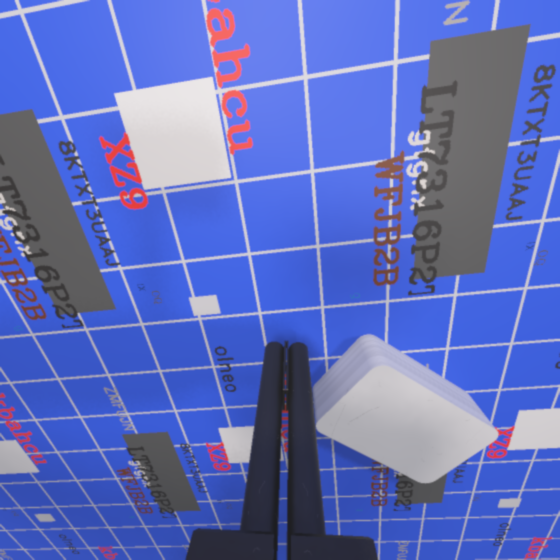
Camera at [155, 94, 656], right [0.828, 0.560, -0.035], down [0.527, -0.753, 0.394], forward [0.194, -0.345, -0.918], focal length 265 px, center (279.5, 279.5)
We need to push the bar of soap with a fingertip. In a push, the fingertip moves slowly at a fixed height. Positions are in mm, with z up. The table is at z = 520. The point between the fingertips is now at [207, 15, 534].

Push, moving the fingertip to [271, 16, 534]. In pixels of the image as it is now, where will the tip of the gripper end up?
[373, 397]

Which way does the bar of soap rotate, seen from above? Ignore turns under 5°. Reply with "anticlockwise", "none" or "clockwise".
none

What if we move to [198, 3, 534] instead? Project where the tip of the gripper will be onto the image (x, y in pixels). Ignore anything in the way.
[261, 354]

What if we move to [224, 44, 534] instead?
[342, 328]

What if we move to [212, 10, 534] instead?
[288, 359]

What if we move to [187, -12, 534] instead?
[231, 363]

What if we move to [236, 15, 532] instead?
[326, 371]
